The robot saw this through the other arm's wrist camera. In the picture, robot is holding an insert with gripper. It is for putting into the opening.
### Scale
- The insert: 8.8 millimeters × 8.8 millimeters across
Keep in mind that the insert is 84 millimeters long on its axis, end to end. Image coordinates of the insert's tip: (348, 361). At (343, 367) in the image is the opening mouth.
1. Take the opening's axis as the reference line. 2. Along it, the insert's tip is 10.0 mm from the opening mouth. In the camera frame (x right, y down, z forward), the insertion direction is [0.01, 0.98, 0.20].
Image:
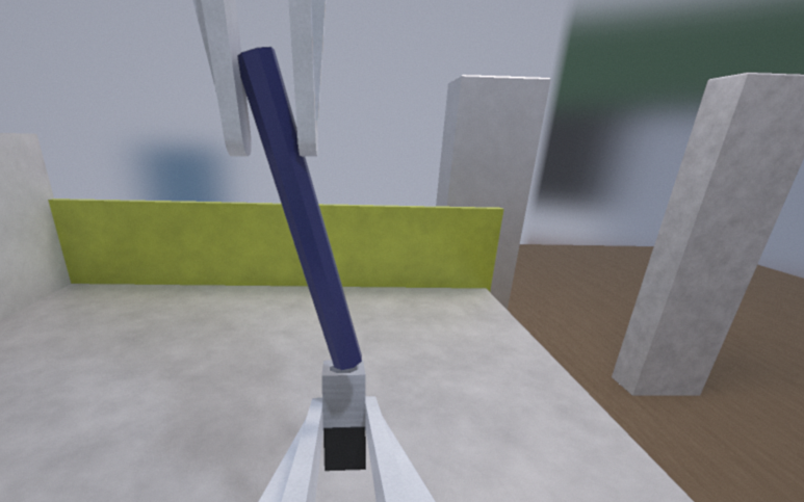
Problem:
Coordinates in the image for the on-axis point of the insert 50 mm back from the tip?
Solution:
(299, 201)
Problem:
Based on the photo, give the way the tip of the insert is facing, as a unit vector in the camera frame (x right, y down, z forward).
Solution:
[0.25, 0.90, 0.37]
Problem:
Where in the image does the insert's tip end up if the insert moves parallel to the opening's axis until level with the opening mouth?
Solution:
(348, 391)
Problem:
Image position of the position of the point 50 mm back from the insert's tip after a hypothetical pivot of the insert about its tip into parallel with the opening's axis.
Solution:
(345, 194)
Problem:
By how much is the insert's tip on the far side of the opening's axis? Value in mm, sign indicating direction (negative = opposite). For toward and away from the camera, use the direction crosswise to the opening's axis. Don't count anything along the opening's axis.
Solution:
-21
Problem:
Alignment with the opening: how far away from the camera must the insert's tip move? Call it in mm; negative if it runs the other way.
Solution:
21
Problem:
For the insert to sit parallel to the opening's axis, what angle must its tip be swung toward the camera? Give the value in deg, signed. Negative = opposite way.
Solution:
10.2
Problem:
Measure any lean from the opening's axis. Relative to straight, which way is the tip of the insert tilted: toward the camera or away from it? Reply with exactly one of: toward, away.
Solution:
away
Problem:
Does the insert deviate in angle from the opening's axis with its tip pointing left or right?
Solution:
Right
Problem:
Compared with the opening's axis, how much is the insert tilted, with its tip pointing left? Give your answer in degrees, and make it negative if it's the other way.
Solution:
-14.1
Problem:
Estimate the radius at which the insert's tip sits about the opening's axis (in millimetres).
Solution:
21 mm
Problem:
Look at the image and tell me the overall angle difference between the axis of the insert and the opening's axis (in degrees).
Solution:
17.4 deg
